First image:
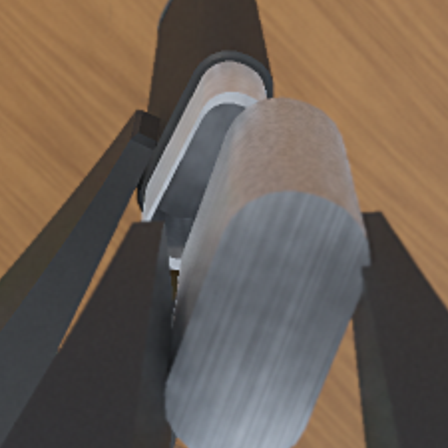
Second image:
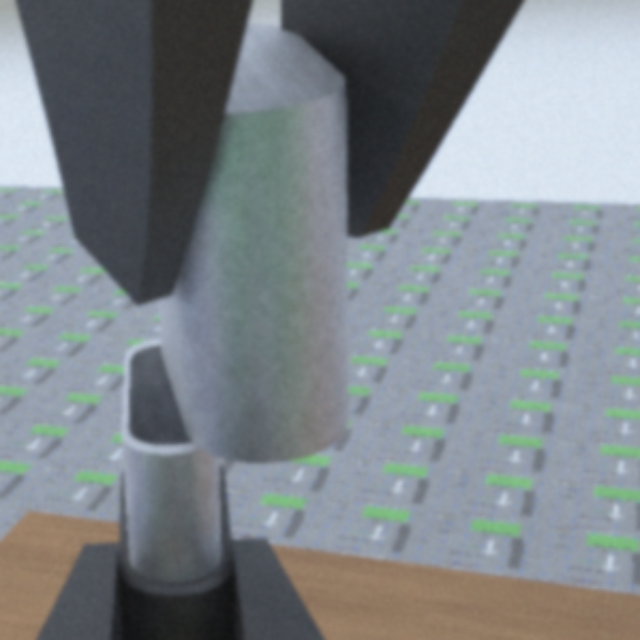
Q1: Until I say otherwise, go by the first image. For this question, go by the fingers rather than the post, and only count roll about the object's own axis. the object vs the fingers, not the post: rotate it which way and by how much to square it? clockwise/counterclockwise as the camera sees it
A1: counterclockwise, 22°
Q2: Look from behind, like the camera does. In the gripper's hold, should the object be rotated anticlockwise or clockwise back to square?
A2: It should be rotated anticlockwise by 22 degrees.
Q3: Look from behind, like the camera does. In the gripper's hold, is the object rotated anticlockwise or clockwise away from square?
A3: It's rotated clockwise by 22 degrees.
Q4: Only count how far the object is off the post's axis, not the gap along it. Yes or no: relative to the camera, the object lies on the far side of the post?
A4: Yes
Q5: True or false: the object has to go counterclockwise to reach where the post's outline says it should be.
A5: False.
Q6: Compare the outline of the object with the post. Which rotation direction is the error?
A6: Counterclockwise
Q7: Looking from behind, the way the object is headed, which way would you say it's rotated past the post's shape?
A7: Counterclockwise.
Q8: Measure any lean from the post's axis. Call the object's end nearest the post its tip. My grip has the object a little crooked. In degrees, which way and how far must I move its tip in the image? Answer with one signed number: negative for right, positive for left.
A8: 2°
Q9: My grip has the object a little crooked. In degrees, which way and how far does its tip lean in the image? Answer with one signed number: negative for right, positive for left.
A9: -2°
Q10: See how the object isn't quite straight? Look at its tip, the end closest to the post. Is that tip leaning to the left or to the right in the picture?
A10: Right
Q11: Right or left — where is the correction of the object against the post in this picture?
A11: Left
